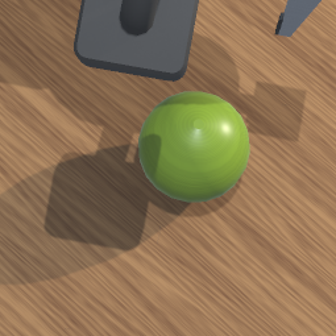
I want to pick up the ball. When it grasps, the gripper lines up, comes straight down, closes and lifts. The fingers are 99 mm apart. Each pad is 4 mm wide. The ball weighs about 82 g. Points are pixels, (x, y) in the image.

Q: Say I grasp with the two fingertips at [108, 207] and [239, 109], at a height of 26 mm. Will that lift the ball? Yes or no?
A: Yes
